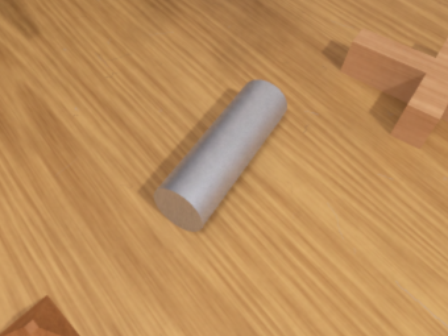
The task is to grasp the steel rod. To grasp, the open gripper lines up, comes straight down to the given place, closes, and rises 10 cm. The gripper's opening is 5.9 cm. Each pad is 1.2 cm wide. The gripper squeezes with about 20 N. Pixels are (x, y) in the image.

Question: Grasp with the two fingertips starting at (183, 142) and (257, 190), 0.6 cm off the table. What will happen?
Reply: It's held firmly, and lifts cleanly.
